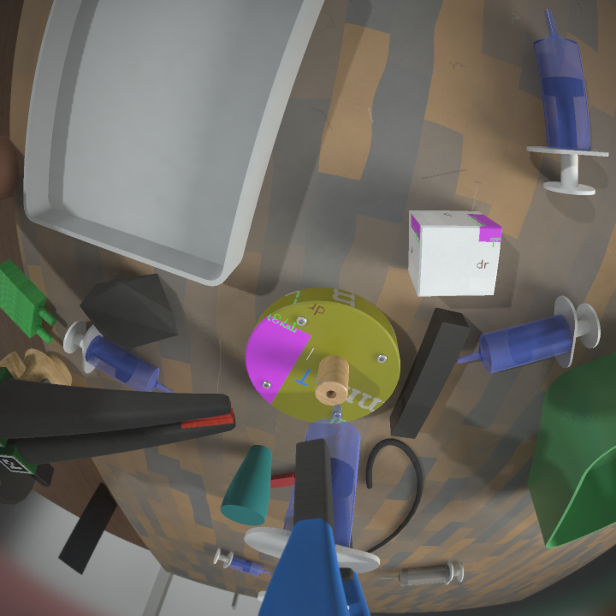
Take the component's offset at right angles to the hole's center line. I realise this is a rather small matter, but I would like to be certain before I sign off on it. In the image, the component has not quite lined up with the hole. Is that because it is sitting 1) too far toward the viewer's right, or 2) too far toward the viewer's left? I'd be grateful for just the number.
1
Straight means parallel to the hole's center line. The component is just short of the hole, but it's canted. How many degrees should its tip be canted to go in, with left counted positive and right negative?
+2°
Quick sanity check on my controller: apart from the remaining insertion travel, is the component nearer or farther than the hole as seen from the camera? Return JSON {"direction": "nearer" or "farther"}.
{"direction": "nearer"}
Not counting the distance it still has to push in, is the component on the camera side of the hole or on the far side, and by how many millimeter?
On the camera side, 3.7 mm.
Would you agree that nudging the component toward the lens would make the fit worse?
Yes
